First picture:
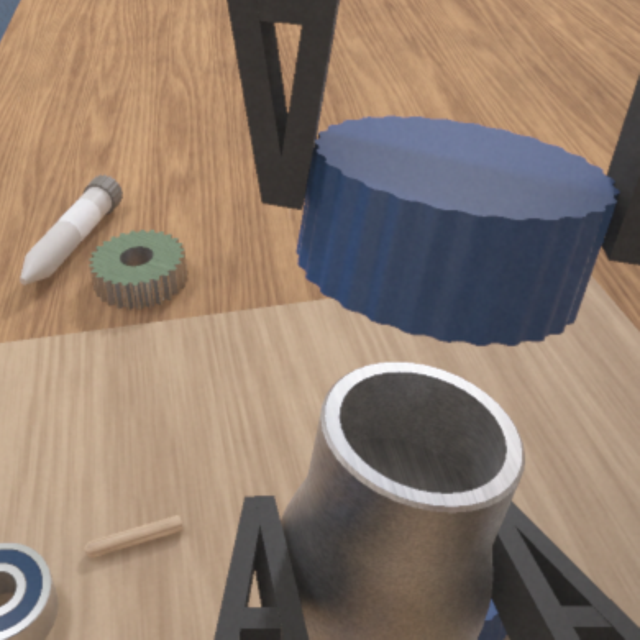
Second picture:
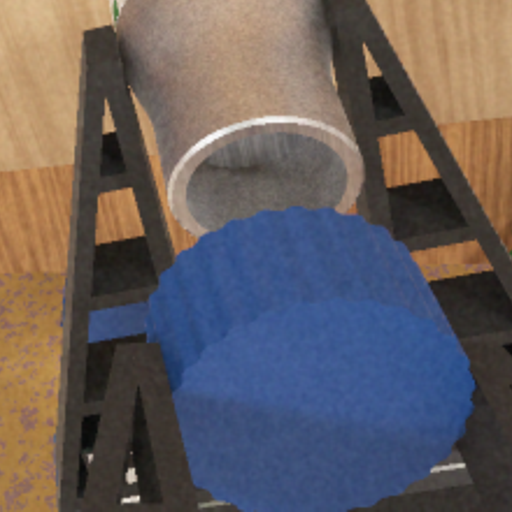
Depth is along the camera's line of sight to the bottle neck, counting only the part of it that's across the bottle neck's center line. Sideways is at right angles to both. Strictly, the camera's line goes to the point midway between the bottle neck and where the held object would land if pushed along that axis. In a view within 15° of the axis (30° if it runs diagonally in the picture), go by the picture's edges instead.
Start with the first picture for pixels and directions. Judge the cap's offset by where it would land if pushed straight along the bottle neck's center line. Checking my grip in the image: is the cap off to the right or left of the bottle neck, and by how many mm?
Left, 4.1 mm
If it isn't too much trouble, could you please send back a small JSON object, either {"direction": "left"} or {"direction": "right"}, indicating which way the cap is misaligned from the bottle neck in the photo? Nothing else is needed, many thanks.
{"direction": "left"}
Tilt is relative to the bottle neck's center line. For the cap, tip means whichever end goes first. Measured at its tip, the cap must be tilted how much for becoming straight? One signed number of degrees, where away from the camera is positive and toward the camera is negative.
+10°
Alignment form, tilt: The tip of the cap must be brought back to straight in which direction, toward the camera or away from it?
The tip must be brought back 10° away from the camera.
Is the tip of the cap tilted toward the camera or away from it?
toward
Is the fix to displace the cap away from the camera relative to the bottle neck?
No
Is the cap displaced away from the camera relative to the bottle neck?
Yes
